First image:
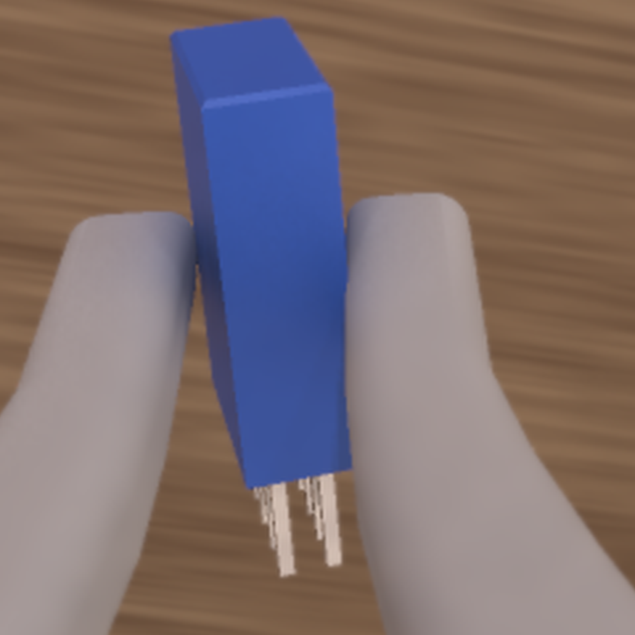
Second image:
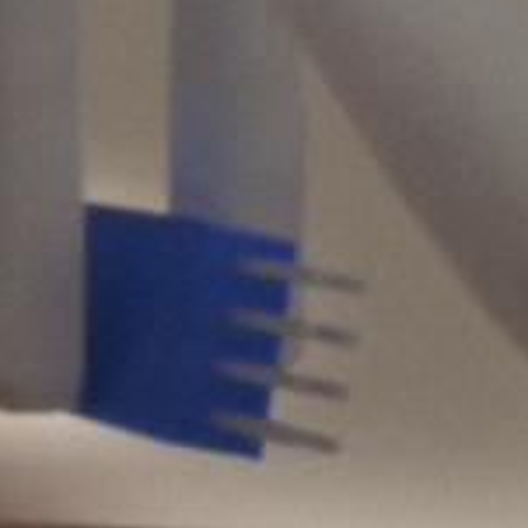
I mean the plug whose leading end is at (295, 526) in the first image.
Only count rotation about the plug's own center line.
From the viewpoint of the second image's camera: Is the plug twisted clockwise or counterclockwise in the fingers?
Clockwise

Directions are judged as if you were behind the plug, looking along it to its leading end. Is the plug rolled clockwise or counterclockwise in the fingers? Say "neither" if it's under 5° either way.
Counterclockwise

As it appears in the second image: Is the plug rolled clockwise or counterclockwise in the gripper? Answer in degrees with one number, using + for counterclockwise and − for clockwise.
-13

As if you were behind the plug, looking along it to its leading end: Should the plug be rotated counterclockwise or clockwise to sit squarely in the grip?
Clockwise
